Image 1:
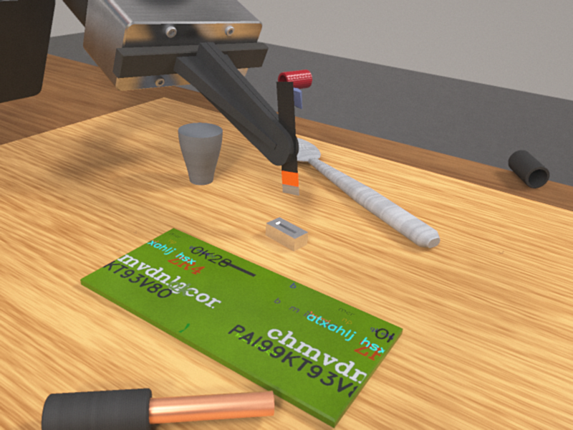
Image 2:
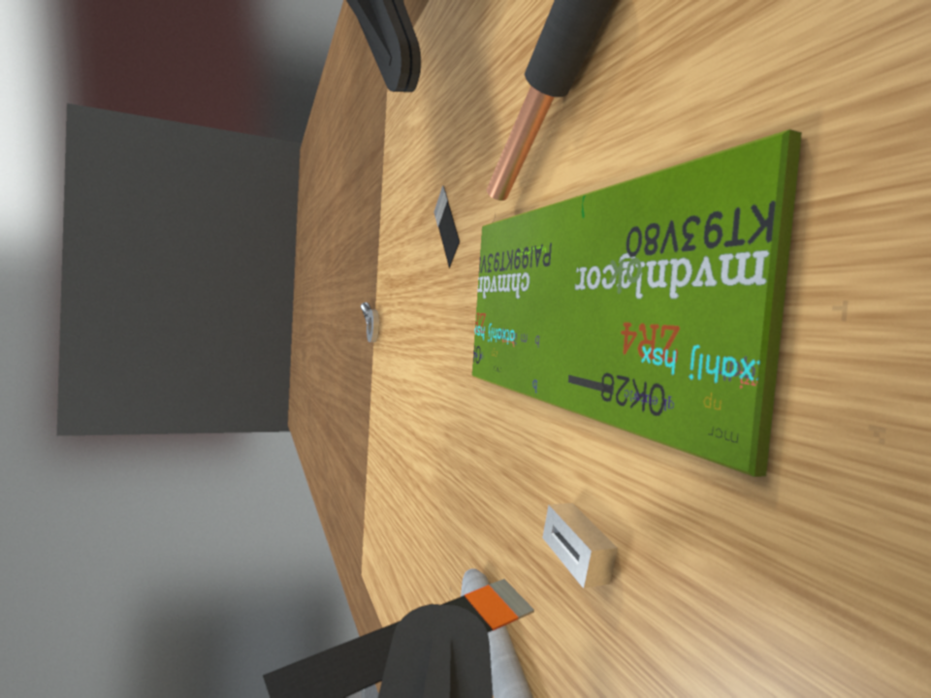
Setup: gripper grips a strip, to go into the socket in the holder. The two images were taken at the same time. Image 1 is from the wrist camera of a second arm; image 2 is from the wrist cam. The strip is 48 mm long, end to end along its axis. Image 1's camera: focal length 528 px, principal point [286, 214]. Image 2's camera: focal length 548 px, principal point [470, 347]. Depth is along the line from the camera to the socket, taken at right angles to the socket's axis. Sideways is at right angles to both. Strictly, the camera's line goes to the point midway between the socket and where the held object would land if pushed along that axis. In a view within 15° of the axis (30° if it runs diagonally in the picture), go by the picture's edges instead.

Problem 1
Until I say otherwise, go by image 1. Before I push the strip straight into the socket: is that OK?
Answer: No. Swing the strip's rear end 7 deg right and 12 deg closer to the camera, pivoting on its leading end. Shift the strip 0.7 mm left and 8.6 mm closer to the camera. Then guide it straight in.
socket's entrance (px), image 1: [286, 227]
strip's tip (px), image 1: [290, 193]
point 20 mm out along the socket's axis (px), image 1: [289, 186]
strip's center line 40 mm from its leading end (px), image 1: [285, 102]
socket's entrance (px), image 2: [564, 543]
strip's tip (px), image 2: [518, 594]
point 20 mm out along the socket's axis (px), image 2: [479, 553]
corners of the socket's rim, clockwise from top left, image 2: [553, 526], [578, 555], [577, 562], [552, 533]
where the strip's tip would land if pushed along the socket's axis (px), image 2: [571, 587]
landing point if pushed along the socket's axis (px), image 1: [289, 218]
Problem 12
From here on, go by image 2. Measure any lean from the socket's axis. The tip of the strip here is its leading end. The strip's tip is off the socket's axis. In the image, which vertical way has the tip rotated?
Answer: Up
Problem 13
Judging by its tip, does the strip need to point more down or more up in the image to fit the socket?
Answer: down
